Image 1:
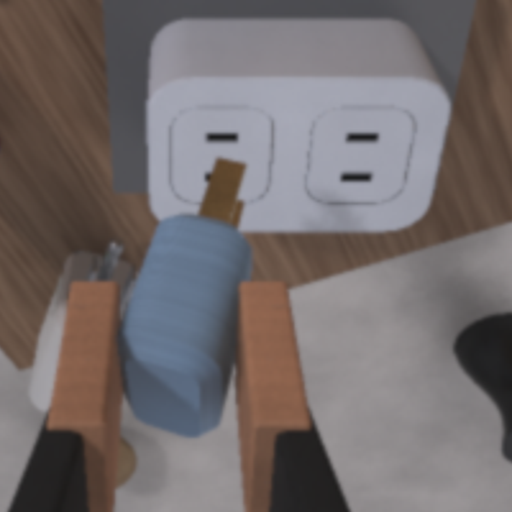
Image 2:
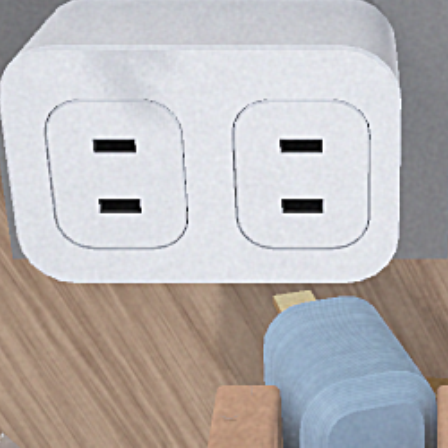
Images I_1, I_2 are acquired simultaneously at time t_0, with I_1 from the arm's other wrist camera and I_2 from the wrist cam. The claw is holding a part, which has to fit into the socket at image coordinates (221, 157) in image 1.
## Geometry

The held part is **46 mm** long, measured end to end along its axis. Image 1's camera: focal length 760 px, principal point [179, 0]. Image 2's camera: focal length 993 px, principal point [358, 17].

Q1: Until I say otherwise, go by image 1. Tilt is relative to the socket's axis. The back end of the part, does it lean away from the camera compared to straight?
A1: Yes

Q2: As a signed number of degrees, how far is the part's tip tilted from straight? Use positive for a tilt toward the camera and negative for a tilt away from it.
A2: +9°

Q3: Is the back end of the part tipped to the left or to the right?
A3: left

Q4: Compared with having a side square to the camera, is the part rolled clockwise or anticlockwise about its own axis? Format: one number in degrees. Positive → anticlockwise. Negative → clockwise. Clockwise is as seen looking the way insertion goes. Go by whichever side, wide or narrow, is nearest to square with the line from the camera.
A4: 9

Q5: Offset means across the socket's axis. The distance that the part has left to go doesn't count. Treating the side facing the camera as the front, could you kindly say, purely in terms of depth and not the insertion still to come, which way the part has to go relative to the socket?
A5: Toward the back

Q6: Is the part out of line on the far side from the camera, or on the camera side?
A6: On the camera side, 15 mm.

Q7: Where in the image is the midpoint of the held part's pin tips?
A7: [231, 180]

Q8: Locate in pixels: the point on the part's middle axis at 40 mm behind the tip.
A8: [175, 364]

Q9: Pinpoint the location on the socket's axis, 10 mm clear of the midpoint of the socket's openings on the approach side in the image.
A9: [223, 185]

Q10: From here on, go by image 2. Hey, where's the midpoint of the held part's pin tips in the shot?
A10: [292, 331]

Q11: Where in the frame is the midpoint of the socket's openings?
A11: [302, 176]

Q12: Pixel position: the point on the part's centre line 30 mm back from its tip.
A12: [342, 428]

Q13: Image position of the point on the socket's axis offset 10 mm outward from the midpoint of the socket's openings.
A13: [298, 204]

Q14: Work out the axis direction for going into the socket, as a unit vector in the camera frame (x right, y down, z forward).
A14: [0.00, -0.34, 0.94]

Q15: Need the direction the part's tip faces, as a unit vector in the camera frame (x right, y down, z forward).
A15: [-0.29, -0.15, 0.94]

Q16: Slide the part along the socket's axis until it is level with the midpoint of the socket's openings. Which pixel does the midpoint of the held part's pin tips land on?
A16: [300, 248]

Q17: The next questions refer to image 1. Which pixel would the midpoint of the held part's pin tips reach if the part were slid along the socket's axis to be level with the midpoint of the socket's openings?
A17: [225, 107]
